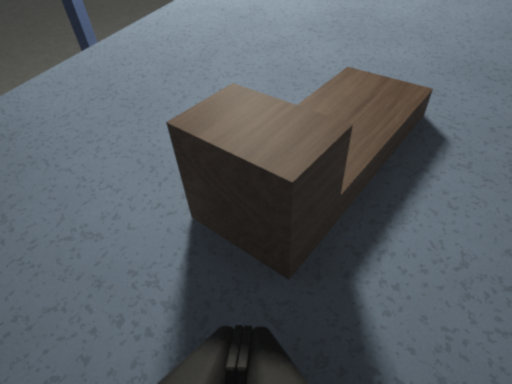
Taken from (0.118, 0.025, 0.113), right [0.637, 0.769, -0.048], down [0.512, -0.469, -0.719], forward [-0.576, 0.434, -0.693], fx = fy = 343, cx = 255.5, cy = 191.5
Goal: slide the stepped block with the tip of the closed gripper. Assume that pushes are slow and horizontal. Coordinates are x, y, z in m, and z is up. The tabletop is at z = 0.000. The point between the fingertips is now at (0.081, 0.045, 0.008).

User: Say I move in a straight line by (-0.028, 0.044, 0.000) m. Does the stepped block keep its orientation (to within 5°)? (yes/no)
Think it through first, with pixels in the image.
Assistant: The push goes from (244, 348) to (286, 222).
In the image, it goes mostly up.
The center of mass is at (308, 149). Projected to the push's height, it's at (307, 164).
The push's line passes through the center of mass.
Pushing up, through the center of mass, slides it with almost no turn.
Answer: yes

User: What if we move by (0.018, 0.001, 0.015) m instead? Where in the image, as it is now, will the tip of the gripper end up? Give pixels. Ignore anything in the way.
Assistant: (290, 380)

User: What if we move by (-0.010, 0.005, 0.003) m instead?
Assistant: (236, 311)

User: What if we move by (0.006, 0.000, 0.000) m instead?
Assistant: (256, 364)

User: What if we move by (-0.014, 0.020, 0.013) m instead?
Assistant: (262, 256)
